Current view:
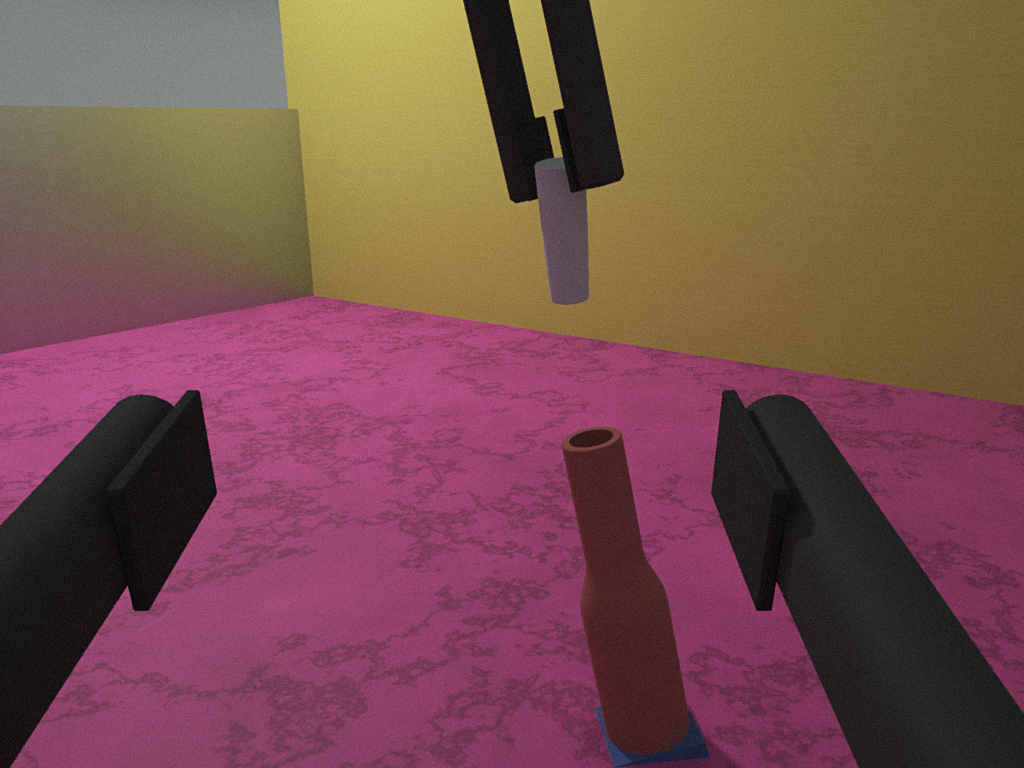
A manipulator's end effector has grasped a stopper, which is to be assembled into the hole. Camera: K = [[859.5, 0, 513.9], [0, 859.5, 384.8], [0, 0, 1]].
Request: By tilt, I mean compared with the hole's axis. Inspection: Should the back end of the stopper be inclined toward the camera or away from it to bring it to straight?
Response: The back end should be inclined 9° away from the camera.
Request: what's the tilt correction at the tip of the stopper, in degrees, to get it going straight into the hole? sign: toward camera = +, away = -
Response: +9°
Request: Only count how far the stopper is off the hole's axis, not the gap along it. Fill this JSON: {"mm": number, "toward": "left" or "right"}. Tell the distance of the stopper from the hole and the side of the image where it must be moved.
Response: {"mm": 2, "toward": "left"}
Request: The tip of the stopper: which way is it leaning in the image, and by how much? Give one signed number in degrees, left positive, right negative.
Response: 6°
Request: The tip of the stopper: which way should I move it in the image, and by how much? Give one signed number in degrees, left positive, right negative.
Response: -6°
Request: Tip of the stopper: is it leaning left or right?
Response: Left.
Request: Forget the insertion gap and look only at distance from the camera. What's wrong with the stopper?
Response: Too far from the camera.
